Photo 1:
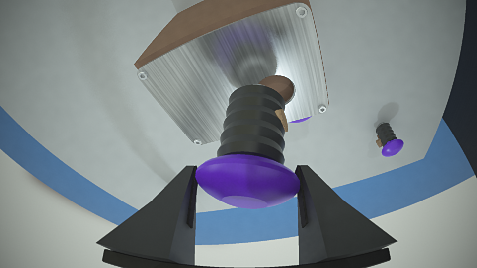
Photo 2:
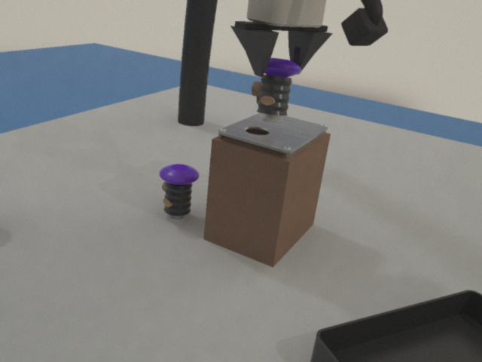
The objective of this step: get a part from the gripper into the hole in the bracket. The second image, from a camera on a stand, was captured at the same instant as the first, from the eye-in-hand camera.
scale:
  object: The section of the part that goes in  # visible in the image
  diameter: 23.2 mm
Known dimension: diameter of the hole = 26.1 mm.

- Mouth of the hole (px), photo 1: [275, 92]
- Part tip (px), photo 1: [257, 95]
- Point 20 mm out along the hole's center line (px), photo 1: [279, 112]
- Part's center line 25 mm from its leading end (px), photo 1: [254, 128]
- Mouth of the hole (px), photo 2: [257, 130]
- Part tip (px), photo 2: [270, 121]
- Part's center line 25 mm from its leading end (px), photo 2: [274, 98]
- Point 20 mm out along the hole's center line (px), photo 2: [259, 112]
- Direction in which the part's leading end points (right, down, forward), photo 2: [-0.12, 0.97, 0.23]
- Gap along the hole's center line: 10.9 mm
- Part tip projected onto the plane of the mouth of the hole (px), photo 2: [269, 131]
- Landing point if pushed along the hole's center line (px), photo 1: [257, 85]
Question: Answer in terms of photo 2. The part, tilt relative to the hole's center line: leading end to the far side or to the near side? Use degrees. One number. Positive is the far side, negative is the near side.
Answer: -10
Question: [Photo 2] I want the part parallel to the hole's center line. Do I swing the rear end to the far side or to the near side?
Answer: Near side
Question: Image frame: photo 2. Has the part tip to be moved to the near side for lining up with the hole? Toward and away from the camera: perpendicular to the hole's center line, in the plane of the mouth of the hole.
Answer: Yes
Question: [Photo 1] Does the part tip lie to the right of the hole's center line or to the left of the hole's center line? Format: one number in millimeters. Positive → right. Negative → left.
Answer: -11.3
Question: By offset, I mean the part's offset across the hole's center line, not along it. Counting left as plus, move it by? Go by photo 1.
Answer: -11.3 mm
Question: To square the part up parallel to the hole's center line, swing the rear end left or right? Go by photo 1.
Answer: Right
